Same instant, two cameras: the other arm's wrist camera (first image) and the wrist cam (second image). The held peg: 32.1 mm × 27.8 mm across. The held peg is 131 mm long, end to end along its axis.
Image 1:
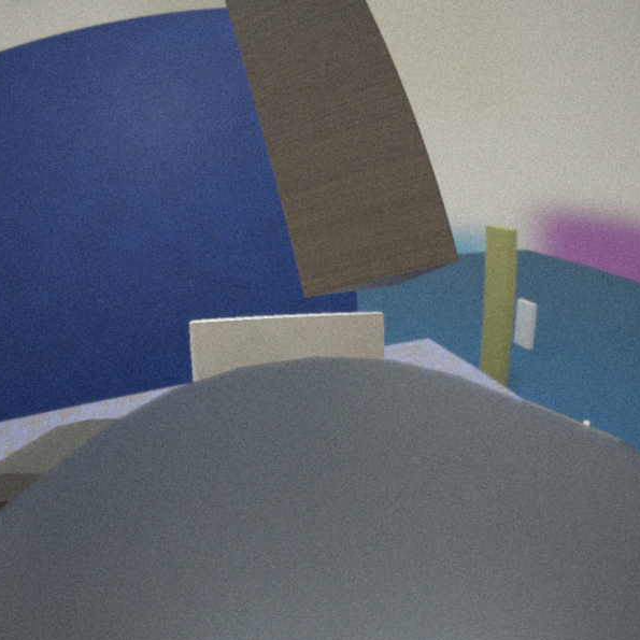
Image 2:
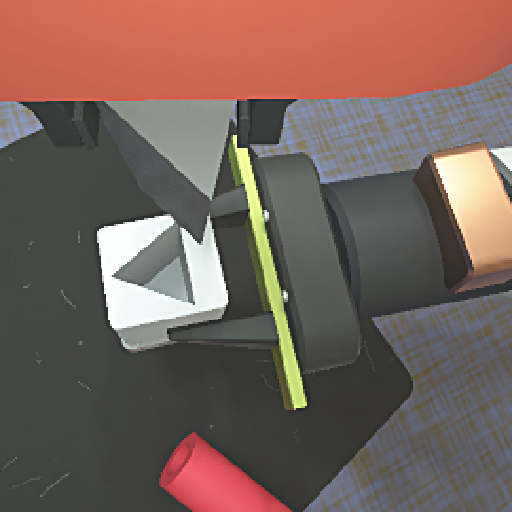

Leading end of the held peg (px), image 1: (386, 281)
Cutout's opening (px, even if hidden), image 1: (282, 317)
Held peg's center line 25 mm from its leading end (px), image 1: (357, 174)
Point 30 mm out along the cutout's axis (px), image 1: (276, 197)
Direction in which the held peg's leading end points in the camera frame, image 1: [0.23, 0.97, 0.09]
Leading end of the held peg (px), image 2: (187, 199)
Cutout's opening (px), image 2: (161, 266)
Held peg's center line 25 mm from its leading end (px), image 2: (186, 189)
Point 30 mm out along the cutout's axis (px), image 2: (158, 247)
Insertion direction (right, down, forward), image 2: [-0.04, 0.38, 0.92]
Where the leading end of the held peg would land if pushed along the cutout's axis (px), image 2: (187, 204)
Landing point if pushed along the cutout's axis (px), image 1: (388, 312)
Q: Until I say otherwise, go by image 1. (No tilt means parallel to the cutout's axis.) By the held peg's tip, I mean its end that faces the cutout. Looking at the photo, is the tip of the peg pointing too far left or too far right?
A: It's pointing too far right.
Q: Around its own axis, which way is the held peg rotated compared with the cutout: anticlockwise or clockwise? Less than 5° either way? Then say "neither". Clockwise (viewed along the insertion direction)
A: Clockwise
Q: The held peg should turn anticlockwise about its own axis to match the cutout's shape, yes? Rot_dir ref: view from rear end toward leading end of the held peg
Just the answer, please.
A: Yes
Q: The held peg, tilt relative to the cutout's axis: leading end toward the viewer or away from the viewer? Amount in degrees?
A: Toward, 1°
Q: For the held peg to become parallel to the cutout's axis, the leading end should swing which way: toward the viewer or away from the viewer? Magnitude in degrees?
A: Away, 1°
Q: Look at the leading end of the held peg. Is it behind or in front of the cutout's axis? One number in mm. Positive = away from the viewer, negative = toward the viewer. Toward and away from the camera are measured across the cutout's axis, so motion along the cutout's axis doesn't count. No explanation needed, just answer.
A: -10.6
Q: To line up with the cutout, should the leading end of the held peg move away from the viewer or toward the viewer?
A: Away
